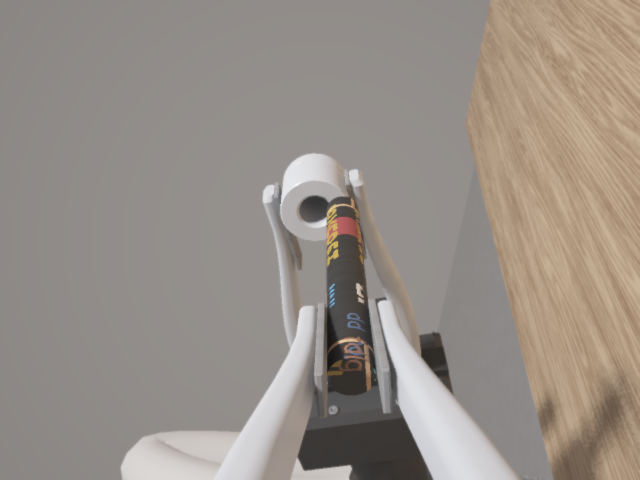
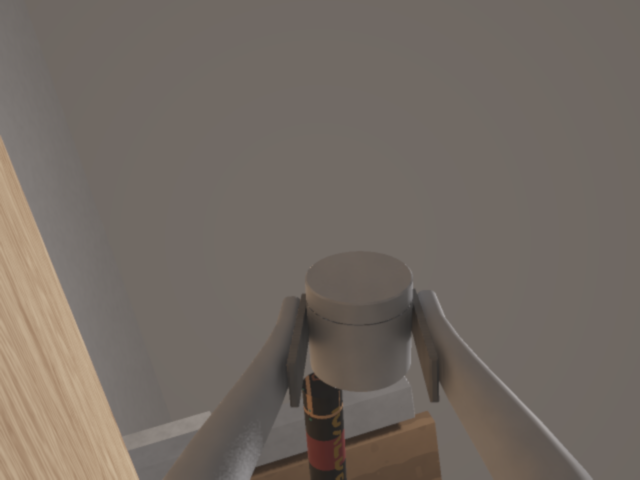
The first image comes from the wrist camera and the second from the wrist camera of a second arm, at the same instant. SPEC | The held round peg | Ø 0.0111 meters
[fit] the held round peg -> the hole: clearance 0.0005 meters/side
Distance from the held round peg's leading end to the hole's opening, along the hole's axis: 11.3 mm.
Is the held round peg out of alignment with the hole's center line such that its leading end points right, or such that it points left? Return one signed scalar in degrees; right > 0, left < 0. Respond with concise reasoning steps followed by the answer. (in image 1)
Leading end at (342, 210)
50 mm back along its center line: (346, 290)
If it were straight, that would be at (349, 293)
The difference has a component of 2.5 px left
At about 3.61 px/mm, that's 2.5 / 3.61 = 0.7 mm
Its rear end leans asin(0.7 / 50) = 1° that way, so its leading end points right
Answer: 1

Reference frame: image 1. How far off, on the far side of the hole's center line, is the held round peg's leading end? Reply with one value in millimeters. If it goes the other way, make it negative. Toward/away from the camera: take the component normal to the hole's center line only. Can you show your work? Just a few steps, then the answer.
Image 1: leading end at (342, 210), hole at (315, 211)
Image 2: leading end at (321, 384), hole at (360, 359)
Let g be the gap along the axis, d the offset away from image 1's camera, and s the offset to the right in image 1
s ≈ 9.8 mm
In image 1 it looks -0.4 mm out along the axis: 0.46 g + 0.89 d - 0.04 s = -0.4
In image 2 it looks 6.6 mm out along the axis: 0.79 g + 0.6 d + 0.11 s = 6.6
Solving: g = 11.5 mm, d = -6.0 mm
Answer: -6.0

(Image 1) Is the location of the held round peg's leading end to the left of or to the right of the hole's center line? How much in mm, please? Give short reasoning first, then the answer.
Leading end at (342, 210), hole at (315, 211)
Gap along the axis ≈ 11.3 mm
Pushed straight in, it lands at (341, 196)
Its miss has a component of 26.6 px right
Scale that way ≈ 2.7 px/mm
Offset = 26.6 / 2.7 = 9.9 mm
Answer: right, 9.9 mm

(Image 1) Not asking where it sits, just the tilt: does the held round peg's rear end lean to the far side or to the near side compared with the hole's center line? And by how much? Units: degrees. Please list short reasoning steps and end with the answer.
Leading end at (342, 210)
50 mm back along its center line: (346, 290)
If it were straight, that would be at (349, 293)
The difference has a component of 3.4 px to the near side
At about 2.95 px/mm, that's 3.4 / 2.95 = 1.2 mm
Its rear end leans asin(1.2 / 50) = 1° that way, so its leading end points to the far side
Answer: near side, 1°

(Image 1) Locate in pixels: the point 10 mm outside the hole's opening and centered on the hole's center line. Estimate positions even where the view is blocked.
(315, 224)

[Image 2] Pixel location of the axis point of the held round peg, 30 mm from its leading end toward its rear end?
(327, 461)

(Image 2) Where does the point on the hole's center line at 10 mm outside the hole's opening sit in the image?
(360, 389)

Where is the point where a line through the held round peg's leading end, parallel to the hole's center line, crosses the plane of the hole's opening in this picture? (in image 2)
(319, 350)
